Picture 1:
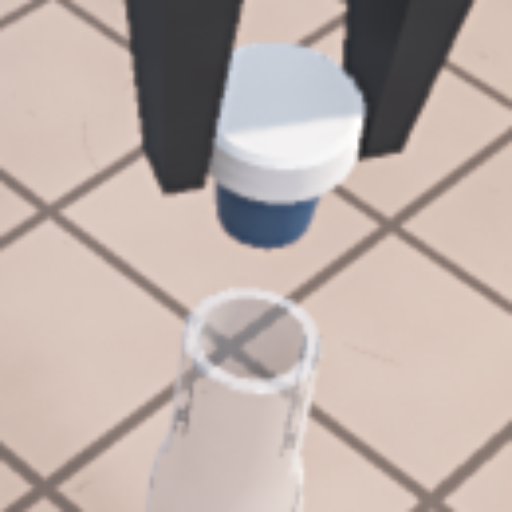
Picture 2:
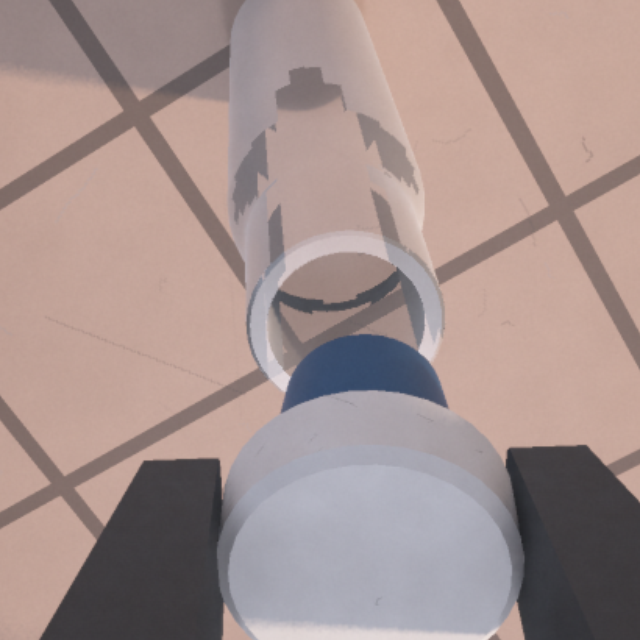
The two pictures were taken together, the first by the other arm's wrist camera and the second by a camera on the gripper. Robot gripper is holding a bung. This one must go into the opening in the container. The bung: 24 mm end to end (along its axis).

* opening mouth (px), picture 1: (252, 337)
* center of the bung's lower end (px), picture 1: (264, 211)
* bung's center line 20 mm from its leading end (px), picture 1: (277, 118)
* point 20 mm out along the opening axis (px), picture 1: (269, 245)
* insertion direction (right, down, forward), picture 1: [-0.07, 0.70, 0.71]
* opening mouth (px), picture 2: (345, 325)
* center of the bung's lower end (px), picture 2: (363, 401)
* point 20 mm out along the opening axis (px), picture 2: (361, 416)
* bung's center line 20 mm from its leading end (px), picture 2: (367, 545)
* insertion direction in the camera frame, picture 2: [0.00, -0.46, 0.89]
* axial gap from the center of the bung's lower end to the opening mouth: 24 mm
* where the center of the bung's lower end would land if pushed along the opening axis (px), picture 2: (345, 295)
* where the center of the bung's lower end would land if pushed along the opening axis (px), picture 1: (245, 321)
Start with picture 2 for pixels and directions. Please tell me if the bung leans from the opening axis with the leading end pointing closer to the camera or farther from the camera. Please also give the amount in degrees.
closer, 5 degrees
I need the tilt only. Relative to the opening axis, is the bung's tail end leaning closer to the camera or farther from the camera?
farther
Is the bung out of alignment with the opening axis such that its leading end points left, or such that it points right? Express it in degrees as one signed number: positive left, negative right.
-5
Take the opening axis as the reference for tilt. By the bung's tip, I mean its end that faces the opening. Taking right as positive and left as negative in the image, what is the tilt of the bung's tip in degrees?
5°
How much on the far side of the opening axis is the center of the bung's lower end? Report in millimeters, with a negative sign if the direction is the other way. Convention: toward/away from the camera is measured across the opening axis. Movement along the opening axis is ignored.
-3
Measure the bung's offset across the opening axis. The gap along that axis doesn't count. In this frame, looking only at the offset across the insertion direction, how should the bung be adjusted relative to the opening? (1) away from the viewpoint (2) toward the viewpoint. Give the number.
1
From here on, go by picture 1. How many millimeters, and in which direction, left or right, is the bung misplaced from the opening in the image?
2 mm, left
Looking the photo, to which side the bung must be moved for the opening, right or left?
Right
